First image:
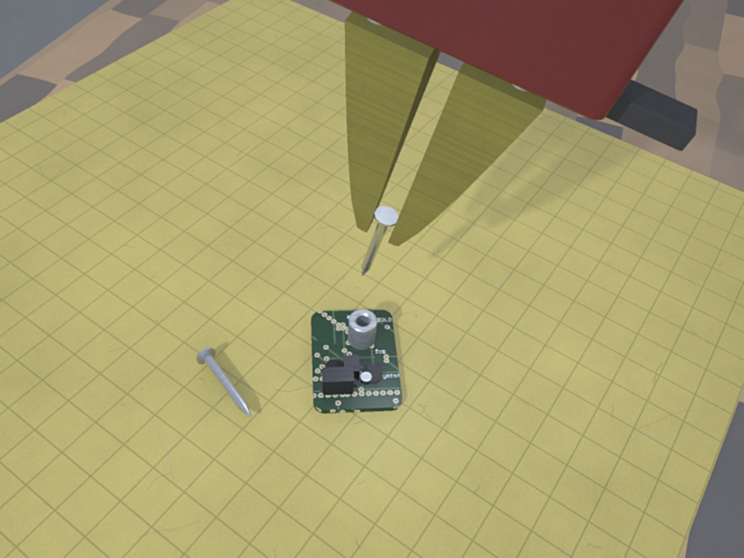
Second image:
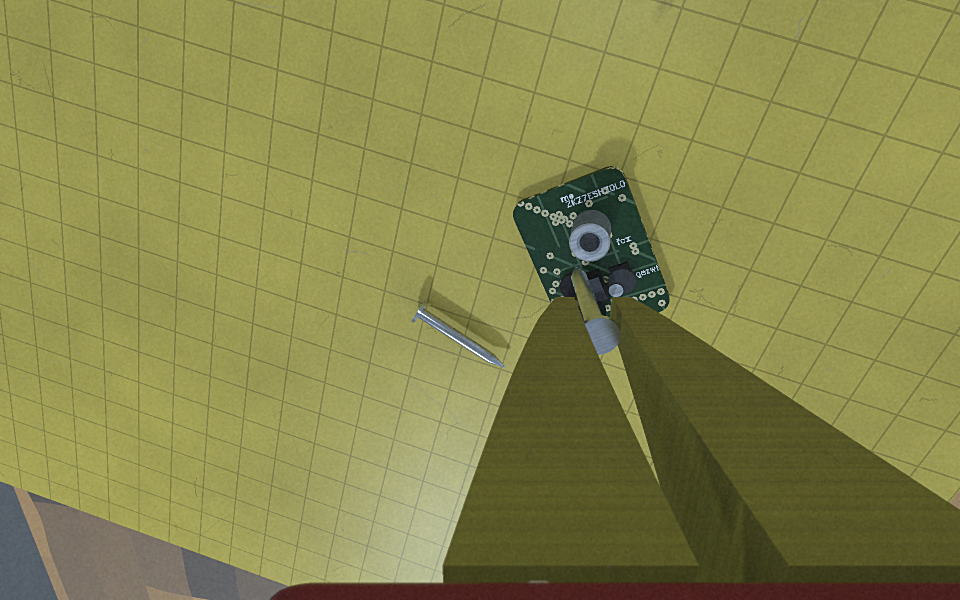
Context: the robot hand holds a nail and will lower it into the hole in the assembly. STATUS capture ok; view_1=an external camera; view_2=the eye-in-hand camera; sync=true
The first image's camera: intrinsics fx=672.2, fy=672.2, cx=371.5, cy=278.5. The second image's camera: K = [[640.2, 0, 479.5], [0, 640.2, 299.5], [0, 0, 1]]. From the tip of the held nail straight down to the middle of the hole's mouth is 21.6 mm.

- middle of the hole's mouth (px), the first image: (362, 319)
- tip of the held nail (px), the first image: (362, 275)
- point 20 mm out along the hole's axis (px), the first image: (365, 284)
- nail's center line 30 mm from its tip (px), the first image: (385, 218)
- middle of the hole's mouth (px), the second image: (589, 243)
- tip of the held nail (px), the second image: (575, 268)
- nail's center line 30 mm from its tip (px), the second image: (598, 333)
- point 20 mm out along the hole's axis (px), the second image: (585, 274)
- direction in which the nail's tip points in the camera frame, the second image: [0.00, -0.43, 0.90]
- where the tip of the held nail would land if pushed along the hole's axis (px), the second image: (581, 235)
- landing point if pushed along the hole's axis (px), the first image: (359, 313)
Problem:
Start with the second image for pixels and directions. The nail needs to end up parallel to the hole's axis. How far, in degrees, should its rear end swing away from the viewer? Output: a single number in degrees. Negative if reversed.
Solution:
1
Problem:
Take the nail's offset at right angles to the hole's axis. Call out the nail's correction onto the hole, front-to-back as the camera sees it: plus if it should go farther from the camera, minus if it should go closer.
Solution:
+2 mm
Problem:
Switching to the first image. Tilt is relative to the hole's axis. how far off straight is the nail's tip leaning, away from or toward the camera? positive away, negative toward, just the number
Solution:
+3°
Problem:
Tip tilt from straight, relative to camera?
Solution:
3° away from the camera.
